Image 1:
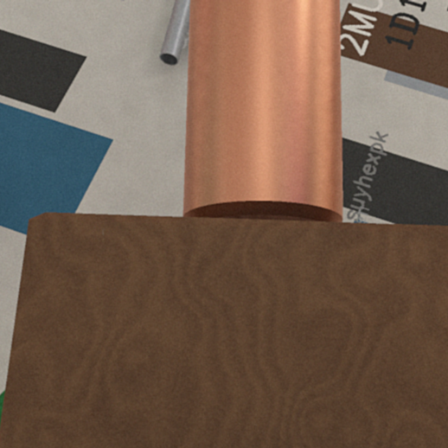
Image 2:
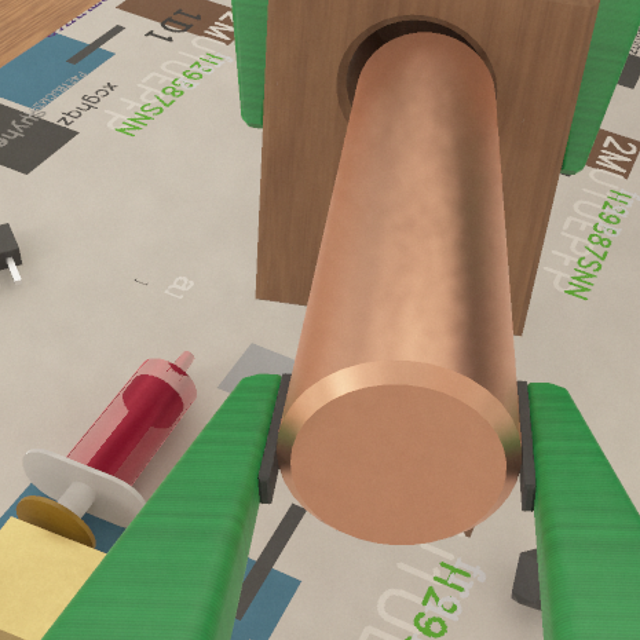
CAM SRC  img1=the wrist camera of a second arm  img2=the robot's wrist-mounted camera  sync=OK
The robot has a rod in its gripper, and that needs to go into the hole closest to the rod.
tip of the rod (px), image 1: (263, 230)
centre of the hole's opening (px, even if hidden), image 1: (274, 257)
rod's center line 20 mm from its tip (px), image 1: (264, 131)
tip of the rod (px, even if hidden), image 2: (426, 95)
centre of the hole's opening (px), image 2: (416, 91)
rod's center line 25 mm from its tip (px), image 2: (422, 144)
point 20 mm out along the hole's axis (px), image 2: (409, 133)
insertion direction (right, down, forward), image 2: [0.04, -0.56, 0.83]
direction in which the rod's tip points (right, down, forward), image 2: [0.00, -0.51, 0.86]
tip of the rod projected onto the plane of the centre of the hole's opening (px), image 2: (427, 86)
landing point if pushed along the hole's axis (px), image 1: (262, 255)

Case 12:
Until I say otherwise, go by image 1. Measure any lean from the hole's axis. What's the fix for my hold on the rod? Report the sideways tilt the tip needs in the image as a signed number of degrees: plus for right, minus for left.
-2°

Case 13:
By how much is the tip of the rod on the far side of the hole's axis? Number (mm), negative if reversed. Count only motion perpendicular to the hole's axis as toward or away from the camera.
-1.6

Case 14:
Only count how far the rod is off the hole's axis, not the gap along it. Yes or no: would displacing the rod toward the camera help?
No

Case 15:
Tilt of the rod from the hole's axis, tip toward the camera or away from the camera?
away

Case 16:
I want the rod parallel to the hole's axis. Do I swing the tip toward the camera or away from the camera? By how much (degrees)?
3° toward

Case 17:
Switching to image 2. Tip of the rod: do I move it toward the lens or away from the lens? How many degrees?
Toward the lens, 4°

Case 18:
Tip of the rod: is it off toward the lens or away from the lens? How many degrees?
Away from the lens, 4°
